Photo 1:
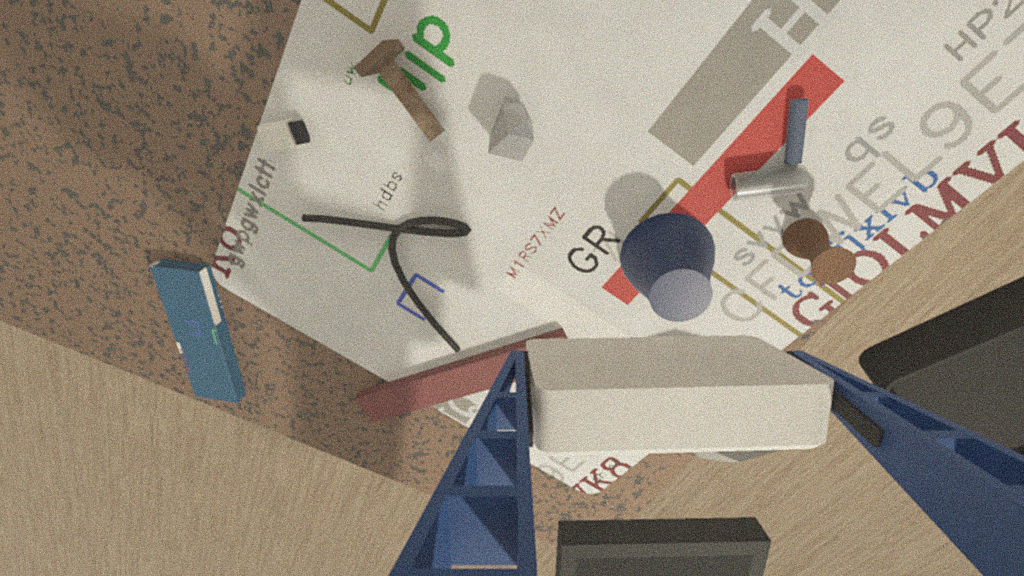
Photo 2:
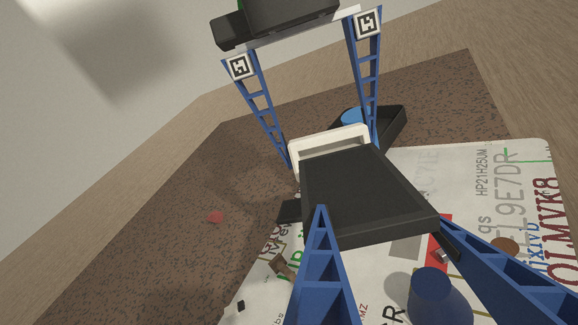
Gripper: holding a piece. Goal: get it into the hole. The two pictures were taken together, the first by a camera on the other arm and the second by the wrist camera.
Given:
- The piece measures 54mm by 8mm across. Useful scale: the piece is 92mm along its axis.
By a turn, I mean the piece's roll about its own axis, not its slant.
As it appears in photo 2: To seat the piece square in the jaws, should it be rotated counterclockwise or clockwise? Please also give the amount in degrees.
clockwise, 16.4°
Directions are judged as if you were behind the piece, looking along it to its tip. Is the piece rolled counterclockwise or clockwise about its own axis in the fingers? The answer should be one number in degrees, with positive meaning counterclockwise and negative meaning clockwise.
16.4
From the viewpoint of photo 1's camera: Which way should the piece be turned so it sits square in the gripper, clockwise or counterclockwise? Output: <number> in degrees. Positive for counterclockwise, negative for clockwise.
16.4
